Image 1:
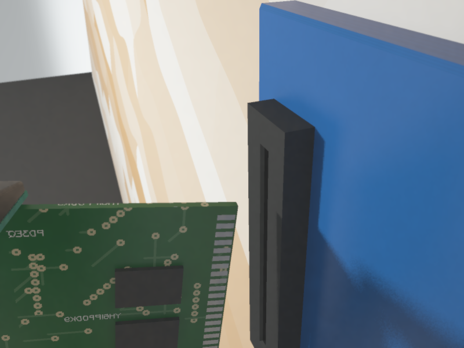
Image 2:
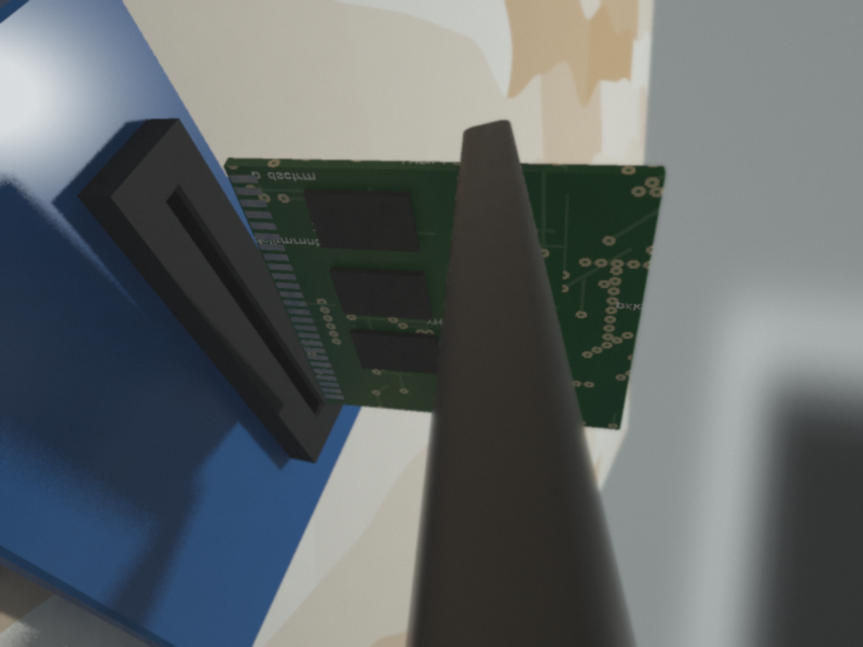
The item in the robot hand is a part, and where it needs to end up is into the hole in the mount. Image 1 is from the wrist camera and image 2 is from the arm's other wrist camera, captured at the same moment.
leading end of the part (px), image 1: (223, 308)
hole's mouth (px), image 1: (263, 260)
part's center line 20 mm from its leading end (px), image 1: (131, 315)
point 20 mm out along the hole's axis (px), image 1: (177, 284)
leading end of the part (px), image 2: (285, 303)
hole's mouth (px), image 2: (259, 320)
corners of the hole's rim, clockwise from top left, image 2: (178, 190), (322, 404), (317, 414), (169, 201)
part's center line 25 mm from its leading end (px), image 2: (445, 313)
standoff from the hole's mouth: 10.8 mm
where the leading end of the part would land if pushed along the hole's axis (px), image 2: (229, 298)
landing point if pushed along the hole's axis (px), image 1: (267, 294)
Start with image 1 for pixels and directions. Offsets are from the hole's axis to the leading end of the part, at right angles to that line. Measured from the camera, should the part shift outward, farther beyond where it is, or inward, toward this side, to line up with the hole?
Inward
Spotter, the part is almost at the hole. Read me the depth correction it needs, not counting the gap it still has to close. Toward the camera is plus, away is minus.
+4.3 mm
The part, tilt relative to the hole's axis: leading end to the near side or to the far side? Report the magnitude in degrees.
1° to the near side
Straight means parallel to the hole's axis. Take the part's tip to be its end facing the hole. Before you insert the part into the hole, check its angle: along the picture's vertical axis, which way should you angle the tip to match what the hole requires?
Up
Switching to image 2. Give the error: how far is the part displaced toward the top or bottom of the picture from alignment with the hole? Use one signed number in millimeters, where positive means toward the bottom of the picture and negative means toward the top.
-3.2 mm
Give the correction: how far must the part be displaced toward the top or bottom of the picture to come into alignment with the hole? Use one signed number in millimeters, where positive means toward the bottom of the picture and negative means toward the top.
+3.2 mm
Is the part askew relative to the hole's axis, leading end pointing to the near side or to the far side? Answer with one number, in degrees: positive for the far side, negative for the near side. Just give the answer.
-12
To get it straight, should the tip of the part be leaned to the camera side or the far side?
Lean it 12° to the far side.
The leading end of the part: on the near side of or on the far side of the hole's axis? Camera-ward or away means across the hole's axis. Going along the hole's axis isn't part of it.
near side
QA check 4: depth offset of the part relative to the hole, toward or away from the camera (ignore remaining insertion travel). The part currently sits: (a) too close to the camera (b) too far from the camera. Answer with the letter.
a
